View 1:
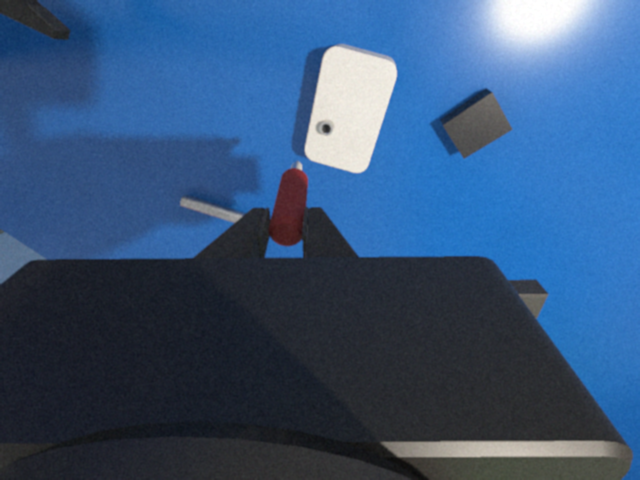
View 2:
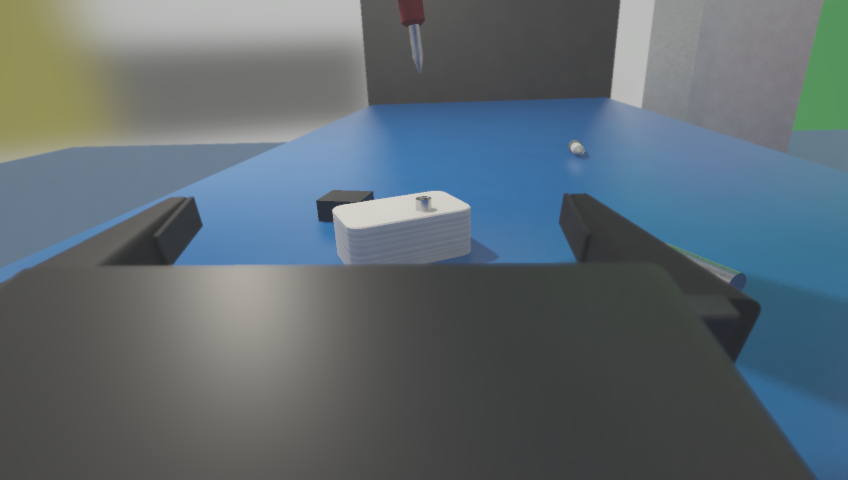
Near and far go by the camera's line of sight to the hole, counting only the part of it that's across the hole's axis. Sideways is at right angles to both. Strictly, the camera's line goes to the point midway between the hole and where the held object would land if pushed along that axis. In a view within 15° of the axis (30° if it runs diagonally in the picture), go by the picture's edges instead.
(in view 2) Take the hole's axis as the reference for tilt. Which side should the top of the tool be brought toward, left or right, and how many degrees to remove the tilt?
Right, 6°

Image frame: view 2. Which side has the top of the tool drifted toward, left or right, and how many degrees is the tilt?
Left, 6°

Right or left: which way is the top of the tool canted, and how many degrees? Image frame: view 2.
Left, 6 degrees

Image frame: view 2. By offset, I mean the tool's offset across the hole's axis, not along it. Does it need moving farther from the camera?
Yes.

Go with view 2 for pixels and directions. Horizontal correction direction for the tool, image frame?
left

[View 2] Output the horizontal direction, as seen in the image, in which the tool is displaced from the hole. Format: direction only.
right

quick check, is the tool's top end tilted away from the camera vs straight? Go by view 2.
yes

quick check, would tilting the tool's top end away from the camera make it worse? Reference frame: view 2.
yes
